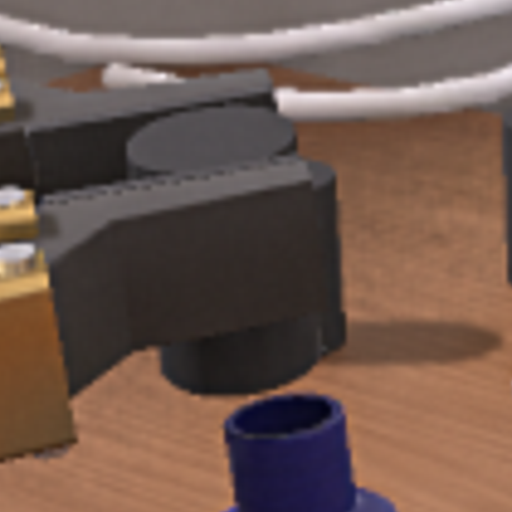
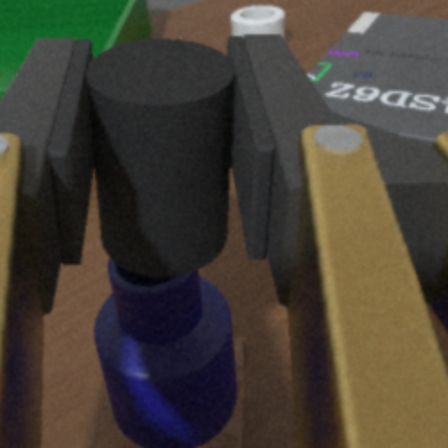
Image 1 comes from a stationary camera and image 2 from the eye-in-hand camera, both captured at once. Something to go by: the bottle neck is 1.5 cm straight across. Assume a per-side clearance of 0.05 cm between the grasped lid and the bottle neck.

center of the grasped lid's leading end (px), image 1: [242, 360]
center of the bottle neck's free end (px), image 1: [283, 415]
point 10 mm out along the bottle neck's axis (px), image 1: [271, 338]
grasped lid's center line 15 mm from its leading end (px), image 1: [225, 244]
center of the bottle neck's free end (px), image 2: [151, 258]
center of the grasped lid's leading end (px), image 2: [164, 232]
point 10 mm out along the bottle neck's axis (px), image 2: [143, 212]
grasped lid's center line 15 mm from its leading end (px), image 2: [162, 150]
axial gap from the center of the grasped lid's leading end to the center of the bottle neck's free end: 9.0 mm
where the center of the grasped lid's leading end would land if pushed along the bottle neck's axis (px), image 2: [170, 274]
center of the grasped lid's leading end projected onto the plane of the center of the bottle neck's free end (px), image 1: [253, 430]
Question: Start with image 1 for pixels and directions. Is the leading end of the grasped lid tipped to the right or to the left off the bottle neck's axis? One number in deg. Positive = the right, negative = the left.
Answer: -1
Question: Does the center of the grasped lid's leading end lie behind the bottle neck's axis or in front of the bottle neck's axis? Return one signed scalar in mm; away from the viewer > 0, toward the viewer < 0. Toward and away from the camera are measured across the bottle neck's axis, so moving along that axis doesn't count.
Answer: -3.4
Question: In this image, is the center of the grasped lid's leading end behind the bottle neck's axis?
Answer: no
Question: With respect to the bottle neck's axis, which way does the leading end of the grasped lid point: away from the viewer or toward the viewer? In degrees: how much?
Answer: away, 5 degrees
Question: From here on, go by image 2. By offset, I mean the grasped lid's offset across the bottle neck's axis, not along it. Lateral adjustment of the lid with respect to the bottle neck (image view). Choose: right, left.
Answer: Left
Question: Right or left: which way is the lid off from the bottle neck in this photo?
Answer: It's off to the right.
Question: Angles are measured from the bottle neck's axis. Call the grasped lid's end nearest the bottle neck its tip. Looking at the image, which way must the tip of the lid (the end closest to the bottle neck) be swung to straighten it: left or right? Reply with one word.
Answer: right
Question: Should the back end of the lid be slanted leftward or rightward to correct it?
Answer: It should be slanted leftward.
